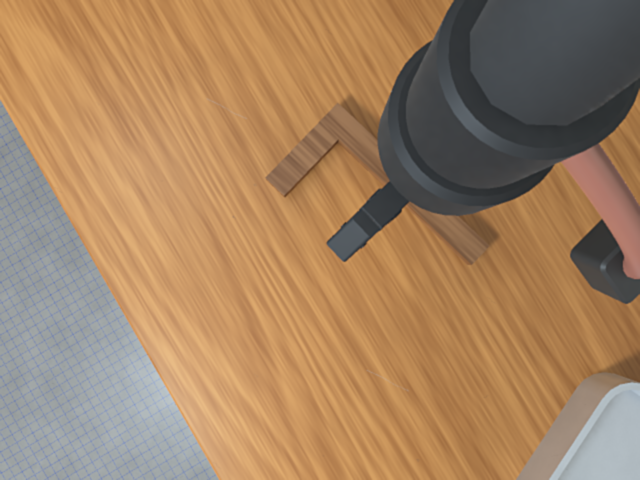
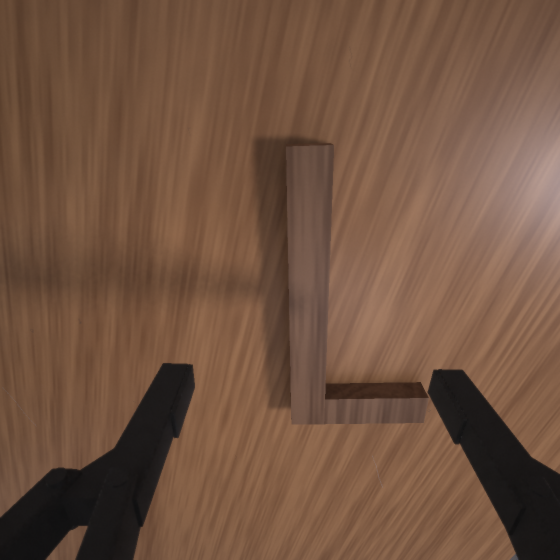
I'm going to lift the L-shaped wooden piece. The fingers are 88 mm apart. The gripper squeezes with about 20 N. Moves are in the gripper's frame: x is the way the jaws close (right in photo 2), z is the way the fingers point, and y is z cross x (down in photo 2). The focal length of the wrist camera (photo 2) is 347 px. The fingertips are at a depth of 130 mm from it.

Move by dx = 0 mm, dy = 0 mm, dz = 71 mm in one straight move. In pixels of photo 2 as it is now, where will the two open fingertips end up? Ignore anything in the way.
(223, 289) and (381, 292)

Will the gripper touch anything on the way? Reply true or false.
true
